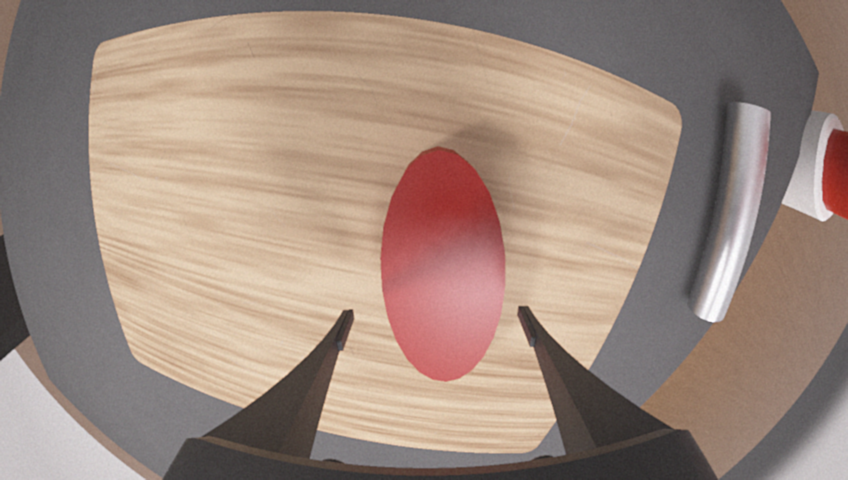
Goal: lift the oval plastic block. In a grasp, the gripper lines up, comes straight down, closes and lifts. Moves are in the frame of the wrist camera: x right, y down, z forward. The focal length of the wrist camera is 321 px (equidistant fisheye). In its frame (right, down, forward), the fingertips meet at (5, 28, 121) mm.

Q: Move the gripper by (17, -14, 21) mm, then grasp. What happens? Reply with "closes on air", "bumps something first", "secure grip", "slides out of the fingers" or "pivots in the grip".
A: bumps something first
